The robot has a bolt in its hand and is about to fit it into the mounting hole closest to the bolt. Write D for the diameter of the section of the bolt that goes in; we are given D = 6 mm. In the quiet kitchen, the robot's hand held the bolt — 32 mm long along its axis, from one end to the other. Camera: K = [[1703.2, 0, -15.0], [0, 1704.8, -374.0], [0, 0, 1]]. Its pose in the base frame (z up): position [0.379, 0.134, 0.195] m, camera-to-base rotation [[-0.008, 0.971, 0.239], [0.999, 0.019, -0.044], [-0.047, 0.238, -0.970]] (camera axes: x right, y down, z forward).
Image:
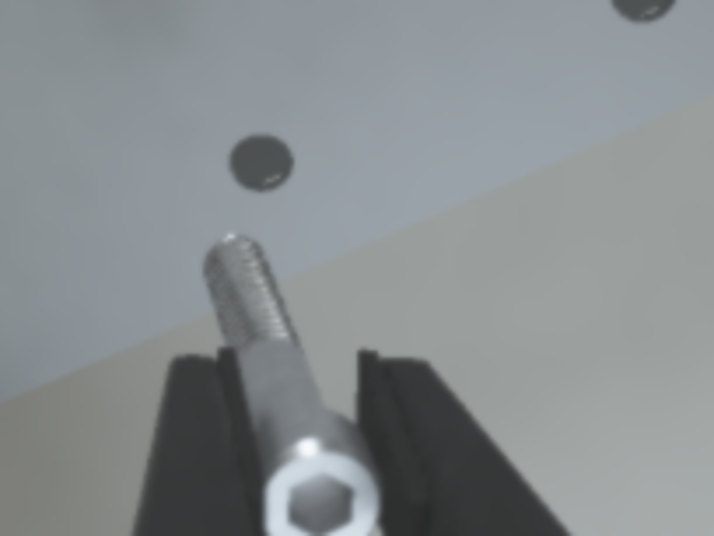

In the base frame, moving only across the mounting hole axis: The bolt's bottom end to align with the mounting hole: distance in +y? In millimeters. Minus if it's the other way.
4.4
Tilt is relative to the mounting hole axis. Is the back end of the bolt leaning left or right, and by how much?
Right, 6°
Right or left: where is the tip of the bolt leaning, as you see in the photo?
left
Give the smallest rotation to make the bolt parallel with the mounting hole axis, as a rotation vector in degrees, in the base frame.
[5, 5, 0]
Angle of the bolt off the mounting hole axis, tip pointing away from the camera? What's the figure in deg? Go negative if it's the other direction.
4
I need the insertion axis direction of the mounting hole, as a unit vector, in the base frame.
[0.00, 0.00, -1.00]
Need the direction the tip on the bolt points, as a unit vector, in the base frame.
[0.09, -0.09, -0.99]
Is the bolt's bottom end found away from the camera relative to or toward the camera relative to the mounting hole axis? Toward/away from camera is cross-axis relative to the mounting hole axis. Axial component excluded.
Toward
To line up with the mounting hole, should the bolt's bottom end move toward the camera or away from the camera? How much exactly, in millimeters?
2.0 mm away
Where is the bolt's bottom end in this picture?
(234, 264)
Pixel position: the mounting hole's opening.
(261, 163)
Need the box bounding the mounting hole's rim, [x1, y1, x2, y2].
[228, 134, 293, 191]
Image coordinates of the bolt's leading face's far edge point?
(240, 294)
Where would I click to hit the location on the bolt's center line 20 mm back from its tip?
(283, 400)
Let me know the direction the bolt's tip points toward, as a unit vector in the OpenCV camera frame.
[-0.04, -0.15, 0.99]
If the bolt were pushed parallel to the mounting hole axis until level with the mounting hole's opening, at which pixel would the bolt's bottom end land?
(216, 151)
